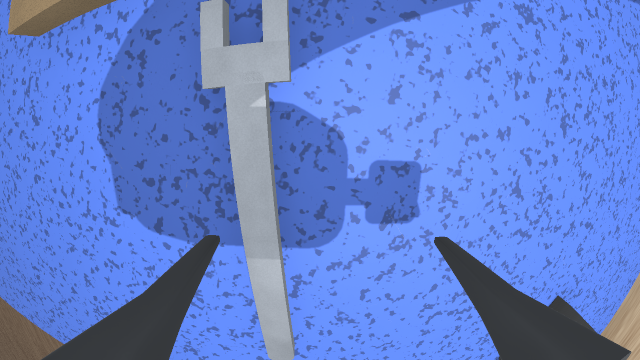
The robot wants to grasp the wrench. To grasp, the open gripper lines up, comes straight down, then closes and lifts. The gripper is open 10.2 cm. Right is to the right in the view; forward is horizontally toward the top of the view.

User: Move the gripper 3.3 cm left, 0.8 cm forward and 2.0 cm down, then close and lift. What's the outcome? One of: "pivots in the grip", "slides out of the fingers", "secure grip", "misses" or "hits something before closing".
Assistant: secure grip

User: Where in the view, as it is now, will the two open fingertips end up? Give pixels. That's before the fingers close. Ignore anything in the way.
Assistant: (172, 206) and (362, 211)
